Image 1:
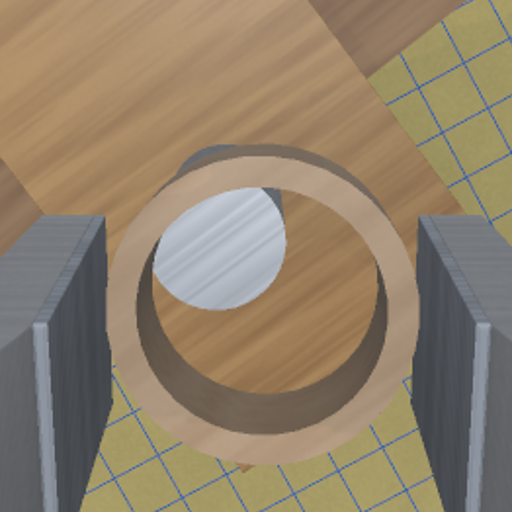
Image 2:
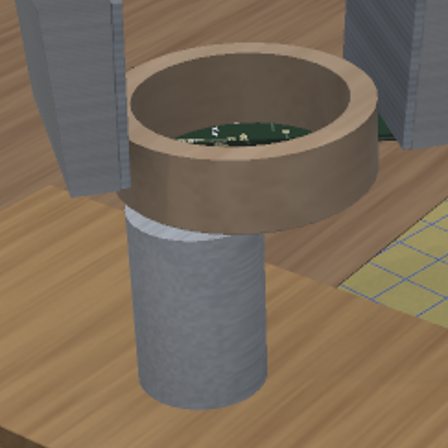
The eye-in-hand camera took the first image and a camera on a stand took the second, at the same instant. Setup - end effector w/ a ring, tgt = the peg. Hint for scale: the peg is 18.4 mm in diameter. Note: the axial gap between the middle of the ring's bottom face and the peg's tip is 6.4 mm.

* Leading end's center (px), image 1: (264, 283)
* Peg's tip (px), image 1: (216, 241)
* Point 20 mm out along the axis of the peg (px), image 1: (205, 290)
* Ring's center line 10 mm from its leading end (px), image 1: (261, 311)
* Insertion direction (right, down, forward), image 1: [0.00, -0.06, 1.00]
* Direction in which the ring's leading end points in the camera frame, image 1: [0.04, -0.06, 1.00]
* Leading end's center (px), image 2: (246, 169)
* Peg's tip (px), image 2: (194, 207)
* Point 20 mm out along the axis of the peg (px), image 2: (187, 67)
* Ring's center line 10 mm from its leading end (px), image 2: (241, 99)
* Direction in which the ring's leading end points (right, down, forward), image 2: [-0.01, 0.82, 0.58]
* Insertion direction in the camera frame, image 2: [-0.05, 0.82, 0.57]
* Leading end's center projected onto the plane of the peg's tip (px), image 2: (247, 212)
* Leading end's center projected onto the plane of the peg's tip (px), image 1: (264, 268)

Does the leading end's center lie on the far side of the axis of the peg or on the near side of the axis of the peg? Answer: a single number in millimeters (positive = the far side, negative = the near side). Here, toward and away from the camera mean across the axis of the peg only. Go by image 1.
2.9

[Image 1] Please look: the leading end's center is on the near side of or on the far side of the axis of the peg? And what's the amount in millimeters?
Far side, 2.9 mm

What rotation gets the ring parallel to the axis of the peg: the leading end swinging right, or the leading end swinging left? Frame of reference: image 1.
Left

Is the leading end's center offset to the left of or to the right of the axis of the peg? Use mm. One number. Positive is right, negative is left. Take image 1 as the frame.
6.6

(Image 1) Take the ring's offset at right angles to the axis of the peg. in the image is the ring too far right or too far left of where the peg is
too far right

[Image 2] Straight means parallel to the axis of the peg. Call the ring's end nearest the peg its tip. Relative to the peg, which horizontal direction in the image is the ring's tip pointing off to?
Right

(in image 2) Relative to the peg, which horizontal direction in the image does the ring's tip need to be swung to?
Left
